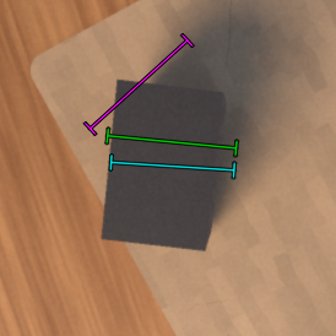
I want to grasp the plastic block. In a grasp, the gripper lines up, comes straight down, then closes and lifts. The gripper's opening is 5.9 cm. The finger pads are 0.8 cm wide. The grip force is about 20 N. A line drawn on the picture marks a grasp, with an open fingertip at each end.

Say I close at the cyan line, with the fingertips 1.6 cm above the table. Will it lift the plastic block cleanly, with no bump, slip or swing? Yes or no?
Yes
